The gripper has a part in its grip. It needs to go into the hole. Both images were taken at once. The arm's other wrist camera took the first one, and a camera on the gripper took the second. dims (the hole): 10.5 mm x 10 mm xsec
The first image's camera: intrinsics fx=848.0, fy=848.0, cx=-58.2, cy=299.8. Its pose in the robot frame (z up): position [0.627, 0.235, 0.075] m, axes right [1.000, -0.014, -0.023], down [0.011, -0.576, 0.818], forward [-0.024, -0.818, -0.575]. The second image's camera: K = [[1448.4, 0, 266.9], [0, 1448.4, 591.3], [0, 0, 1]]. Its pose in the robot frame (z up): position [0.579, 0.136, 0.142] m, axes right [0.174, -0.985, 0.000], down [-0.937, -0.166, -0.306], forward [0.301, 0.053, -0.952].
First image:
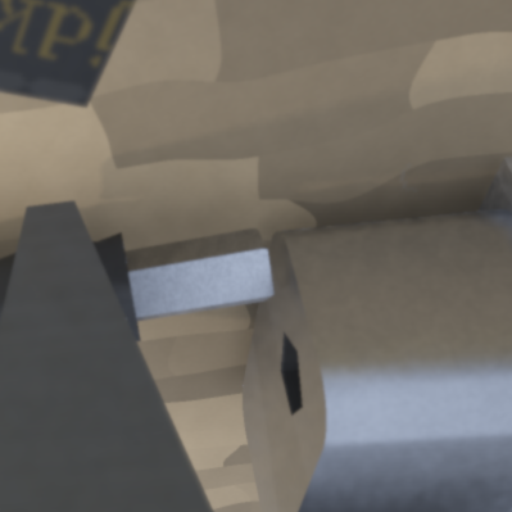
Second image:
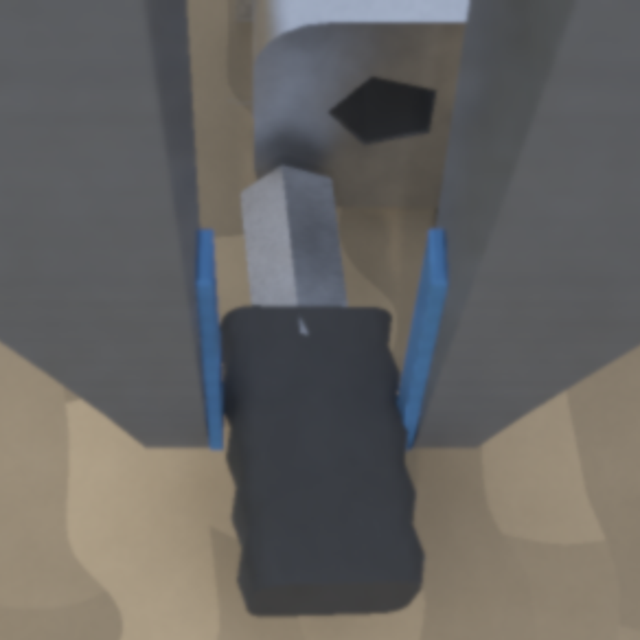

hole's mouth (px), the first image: (290, 375)
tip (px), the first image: (265, 266)
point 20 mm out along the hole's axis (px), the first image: (132, 386)
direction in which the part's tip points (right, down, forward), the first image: [0.96, -0.17, -0.22]
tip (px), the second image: (287, 192)
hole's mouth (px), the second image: (385, 112)
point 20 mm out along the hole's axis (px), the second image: (391, 290)
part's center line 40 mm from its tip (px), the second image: (327, 542)
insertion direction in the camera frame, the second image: [0.00, -0.95, 0.31]
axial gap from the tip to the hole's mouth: 2.3 mm
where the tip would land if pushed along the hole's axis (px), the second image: (287, 173)
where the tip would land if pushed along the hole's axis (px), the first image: (283, 264)
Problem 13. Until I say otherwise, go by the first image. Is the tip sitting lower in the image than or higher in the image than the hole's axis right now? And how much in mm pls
higher, 14.1 mm
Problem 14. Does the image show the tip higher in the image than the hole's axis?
yes
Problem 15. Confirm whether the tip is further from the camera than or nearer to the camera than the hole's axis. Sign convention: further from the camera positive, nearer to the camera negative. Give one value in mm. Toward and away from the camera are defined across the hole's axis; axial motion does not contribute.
-2.5
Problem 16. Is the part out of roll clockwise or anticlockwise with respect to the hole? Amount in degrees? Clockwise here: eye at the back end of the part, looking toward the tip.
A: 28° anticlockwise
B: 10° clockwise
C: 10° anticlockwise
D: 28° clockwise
B
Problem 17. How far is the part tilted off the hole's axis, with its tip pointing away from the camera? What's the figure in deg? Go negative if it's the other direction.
-4
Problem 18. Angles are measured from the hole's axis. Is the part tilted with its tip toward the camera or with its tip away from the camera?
It's tilted 4° with its tip toward the camera.
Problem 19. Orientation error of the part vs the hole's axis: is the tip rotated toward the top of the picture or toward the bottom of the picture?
up
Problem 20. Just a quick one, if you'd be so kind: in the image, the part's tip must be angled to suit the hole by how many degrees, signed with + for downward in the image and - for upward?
+4°
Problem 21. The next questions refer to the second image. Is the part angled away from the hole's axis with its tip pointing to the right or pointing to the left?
left
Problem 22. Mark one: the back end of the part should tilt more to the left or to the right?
left
